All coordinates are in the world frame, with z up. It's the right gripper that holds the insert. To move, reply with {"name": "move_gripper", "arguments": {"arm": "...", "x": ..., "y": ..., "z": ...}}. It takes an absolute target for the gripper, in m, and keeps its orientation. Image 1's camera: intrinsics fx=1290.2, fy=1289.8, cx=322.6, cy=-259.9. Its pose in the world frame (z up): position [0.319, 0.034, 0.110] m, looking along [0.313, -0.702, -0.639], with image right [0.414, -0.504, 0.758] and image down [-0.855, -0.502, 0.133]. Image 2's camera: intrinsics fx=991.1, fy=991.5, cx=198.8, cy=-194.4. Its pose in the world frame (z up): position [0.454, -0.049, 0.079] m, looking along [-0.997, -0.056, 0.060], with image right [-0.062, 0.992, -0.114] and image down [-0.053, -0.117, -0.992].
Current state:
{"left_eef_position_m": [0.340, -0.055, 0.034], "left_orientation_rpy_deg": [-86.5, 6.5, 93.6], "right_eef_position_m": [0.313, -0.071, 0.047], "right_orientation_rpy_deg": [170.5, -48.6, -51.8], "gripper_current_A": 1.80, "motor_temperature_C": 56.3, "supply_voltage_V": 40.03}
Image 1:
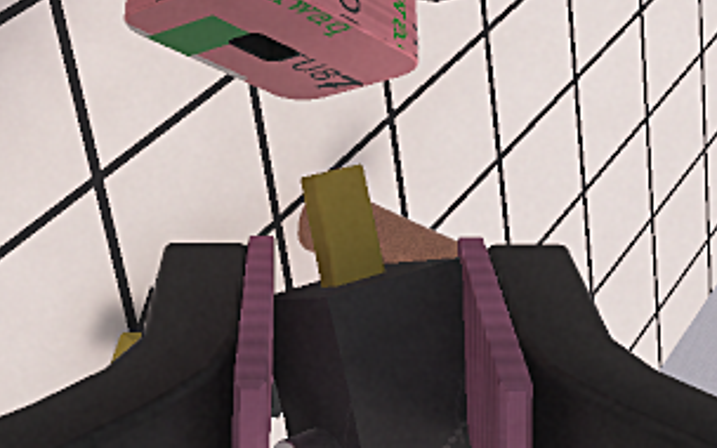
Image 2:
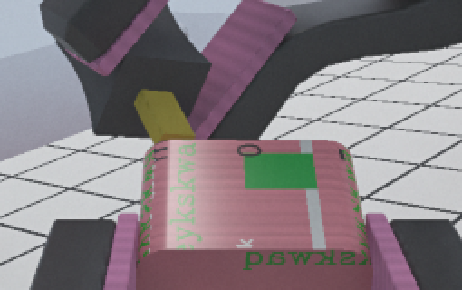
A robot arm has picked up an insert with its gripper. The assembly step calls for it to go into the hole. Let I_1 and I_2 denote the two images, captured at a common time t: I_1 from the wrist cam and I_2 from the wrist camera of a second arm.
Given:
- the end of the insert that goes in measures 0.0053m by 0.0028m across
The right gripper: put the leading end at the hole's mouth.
{"name": "move_gripper", "arguments": {"arm": "right", "x": 0.320, "y": -0.062, "z": 0.042}}
